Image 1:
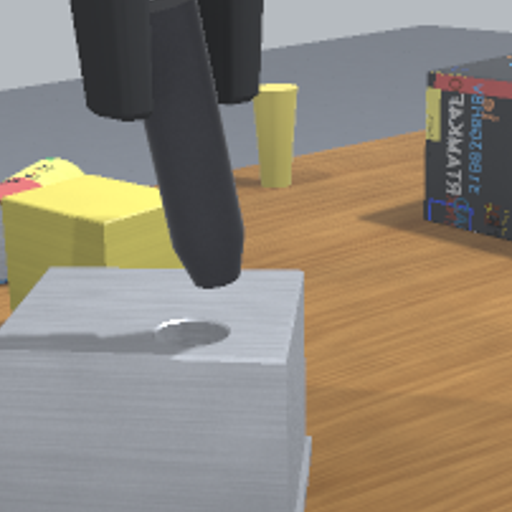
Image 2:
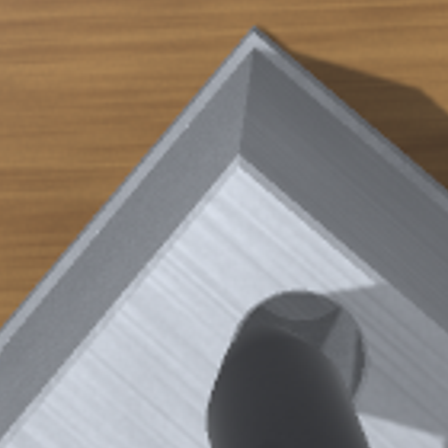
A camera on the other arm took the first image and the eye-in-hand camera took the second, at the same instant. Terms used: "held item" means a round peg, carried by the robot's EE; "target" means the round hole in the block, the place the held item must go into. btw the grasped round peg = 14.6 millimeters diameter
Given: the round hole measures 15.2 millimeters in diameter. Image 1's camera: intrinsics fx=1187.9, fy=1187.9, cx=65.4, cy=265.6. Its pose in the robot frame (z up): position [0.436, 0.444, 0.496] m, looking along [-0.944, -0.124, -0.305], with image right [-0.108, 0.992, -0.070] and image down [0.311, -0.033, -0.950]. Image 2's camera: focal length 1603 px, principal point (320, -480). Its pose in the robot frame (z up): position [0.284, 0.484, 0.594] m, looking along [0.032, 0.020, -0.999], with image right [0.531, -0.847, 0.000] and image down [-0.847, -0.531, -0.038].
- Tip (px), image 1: (217, 278)
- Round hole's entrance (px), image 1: (191, 332)
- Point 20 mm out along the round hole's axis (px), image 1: (187, 239)
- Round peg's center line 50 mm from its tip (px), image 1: (163, 35)
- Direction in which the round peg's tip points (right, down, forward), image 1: [0.24, 0.90, 0.36]
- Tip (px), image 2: (264, 369)
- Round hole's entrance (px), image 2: (298, 361)
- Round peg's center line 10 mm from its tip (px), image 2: (279, 418)
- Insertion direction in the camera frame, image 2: [0.00, 0.04, 1.00]
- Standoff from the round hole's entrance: 12.4 mm
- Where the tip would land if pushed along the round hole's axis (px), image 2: (268, 316)
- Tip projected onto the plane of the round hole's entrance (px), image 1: (218, 335)
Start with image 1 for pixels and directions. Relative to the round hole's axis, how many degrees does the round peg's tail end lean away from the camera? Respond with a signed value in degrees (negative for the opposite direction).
-5
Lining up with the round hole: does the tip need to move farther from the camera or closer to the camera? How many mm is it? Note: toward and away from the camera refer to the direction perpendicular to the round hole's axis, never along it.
Farther, 2.6 mm
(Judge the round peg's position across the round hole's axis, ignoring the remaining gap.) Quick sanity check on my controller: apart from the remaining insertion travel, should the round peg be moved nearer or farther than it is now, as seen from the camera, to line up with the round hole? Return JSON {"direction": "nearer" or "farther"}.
{"direction": "farther"}
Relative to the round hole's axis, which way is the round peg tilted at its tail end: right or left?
Left
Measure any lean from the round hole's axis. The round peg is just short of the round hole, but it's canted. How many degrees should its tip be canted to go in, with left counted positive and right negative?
+10°
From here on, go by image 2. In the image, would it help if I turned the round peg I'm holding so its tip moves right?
Yes
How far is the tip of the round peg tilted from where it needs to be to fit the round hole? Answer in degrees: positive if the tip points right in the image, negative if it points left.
-11°
